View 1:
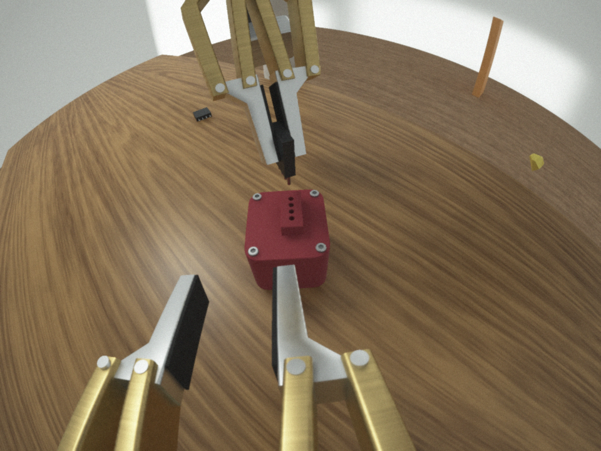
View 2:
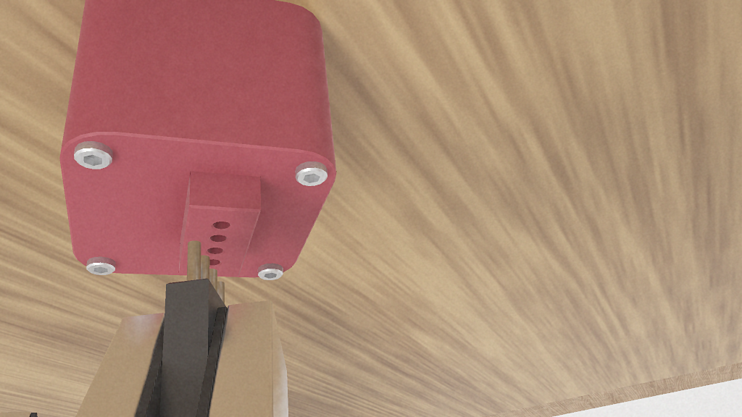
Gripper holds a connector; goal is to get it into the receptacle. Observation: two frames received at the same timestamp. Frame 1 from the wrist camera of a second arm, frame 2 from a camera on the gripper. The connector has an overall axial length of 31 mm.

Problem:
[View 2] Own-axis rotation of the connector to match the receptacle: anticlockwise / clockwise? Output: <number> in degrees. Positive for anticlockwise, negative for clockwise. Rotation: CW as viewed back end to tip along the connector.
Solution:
-20
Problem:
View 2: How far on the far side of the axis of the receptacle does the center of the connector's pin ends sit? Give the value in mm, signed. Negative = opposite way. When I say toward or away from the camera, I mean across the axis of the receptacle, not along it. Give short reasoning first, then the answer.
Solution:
View 2: tip at (207, 264), receptacle at (216, 245)
View 1: tip at (284, 175), receptacle at (291, 207)
Let g be the gap along the axis, d the offset away from view 2's camera, and s the offset to the right in view 2
s ≈ -1.6 mm
In view 2 it looks 3.1 mm out along the axis: 0.88 g + 0.47 d = 3.1
In view 1 it looks 19.0 mm out along the axis: 0.67 g - 0.74 d + 0.05 s = 19.0
Solving: g = 11.7 mm, d = -15.2 mm
So: -15.2
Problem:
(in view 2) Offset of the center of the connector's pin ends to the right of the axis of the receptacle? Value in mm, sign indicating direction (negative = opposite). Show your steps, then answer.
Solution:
Tip at (207, 264), receptacle at (216, 245)
Gap along the axis ≈ 11.6 mm
Pushed straight in, it lands at (208, 204)
Its miss has a component of 8.8 px to the left
Scale that way ≈ 5.66 px/mm
Offset = 8.8 / 5.66 = 1.6 mm
So: -1.6
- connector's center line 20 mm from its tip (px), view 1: (282, 147)
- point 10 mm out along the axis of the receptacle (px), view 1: (290, 195)
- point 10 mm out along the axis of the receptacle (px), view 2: (216, 293)
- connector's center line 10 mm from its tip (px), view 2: (206, 323)
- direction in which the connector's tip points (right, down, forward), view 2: [-0.11, -0.86, 0.50]
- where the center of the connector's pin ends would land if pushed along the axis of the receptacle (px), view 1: (285, 190)
